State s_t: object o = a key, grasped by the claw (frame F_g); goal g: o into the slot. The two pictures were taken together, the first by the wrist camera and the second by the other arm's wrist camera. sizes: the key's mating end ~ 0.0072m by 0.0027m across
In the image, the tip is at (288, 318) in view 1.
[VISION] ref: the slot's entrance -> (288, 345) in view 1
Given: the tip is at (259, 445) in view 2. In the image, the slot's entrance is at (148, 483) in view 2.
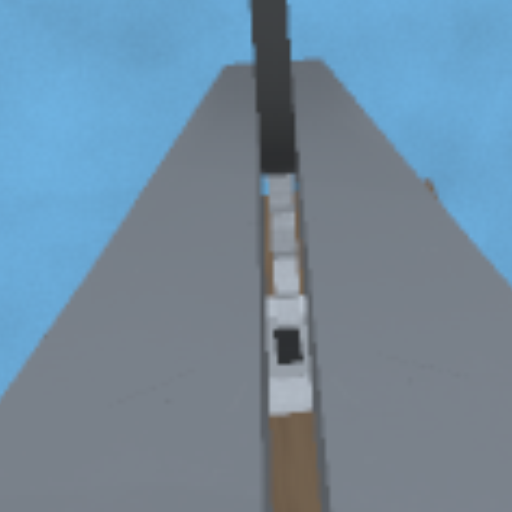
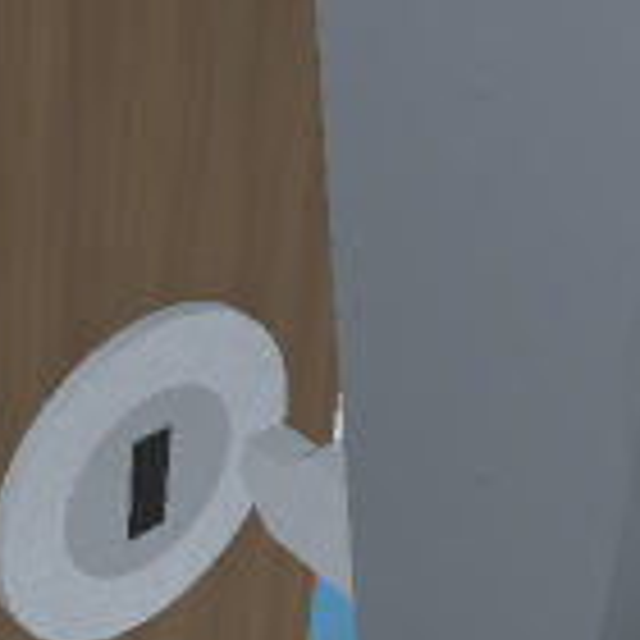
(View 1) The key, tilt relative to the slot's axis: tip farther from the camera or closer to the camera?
Closer
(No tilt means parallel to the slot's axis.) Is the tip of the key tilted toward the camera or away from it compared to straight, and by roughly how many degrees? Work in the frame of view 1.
Toward the camera, 4°
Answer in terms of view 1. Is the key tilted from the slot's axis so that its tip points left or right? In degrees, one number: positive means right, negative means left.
0
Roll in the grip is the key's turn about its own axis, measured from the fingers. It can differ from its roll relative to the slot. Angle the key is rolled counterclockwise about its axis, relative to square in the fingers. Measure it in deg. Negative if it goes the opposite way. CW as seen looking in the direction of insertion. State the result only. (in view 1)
0
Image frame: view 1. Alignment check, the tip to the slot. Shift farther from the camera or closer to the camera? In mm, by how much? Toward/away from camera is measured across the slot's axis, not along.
8 mm farther
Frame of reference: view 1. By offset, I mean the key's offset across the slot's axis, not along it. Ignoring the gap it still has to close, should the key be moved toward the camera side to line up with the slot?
No
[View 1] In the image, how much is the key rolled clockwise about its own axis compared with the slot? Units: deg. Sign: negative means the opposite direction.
3
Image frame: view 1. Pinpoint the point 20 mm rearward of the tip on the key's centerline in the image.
(278, 146)
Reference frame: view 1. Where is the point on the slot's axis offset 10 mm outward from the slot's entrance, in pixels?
(284, 268)
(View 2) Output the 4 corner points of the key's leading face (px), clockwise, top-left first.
(245, 438), (280, 421), (273, 452), (239, 469)
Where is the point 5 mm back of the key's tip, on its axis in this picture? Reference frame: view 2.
(323, 495)
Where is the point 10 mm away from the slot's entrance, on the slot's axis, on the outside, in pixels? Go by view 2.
(265, 570)
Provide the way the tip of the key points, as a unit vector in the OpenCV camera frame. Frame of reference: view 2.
[-0.64, -0.61, 0.47]
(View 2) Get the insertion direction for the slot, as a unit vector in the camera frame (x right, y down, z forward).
[-0.64, -0.56, 0.53]
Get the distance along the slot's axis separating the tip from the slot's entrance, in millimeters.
8
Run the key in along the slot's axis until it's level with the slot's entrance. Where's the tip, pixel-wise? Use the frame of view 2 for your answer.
(158, 374)
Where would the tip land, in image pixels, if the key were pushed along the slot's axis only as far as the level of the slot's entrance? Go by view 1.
(292, 385)
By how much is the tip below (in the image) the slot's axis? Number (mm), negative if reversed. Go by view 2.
-5
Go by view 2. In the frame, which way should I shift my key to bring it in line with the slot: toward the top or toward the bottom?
bottom
